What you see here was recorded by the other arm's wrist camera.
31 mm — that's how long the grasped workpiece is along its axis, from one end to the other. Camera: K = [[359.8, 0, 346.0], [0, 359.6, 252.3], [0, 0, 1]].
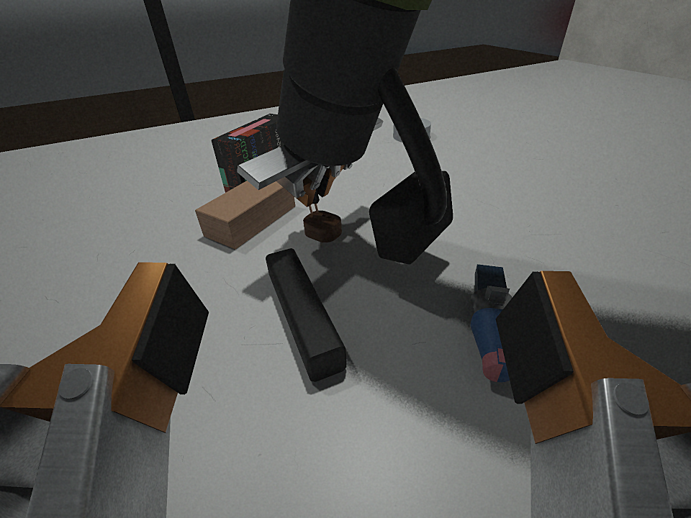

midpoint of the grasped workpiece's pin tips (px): (314, 212)
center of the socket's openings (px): (326, 216)
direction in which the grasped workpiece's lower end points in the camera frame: [0.19, 0.84, 0.51]
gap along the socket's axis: 3 mm
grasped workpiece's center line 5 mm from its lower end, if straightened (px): (314, 207)
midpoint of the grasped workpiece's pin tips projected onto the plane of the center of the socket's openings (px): (315, 216)

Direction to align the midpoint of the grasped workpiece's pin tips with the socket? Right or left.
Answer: right

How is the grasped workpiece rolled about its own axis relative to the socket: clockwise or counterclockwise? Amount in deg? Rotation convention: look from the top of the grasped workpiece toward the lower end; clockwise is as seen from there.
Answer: Can't tell exactly from this view: probably between 4 deg counterclockwise and 59 deg counterclockwise. A closer look or another angle would help.

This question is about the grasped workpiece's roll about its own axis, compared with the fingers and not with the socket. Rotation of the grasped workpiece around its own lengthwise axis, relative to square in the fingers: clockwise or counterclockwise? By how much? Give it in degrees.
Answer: Hard to tell from this view: somewhere between 4 deg counterclockwise and 59 deg counterclockwise. A closer look or another angle would help.

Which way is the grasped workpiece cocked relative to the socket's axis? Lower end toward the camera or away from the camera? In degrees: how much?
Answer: Hard to tell from this view: somewhere between 35 deg toward and 1 deg toward. I'd look again from closer, or from another side.

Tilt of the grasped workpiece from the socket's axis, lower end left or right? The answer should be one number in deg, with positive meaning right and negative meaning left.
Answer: 8
